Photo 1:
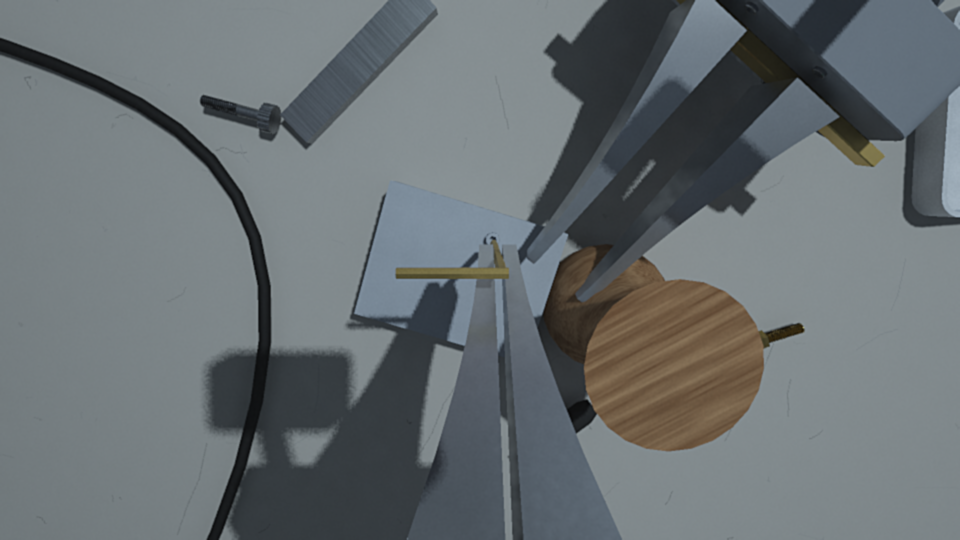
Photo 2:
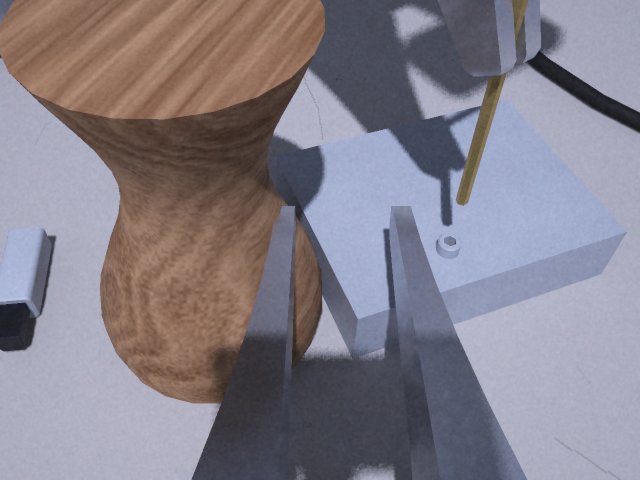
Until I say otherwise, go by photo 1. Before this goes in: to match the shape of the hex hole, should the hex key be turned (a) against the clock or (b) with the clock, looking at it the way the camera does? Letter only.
b
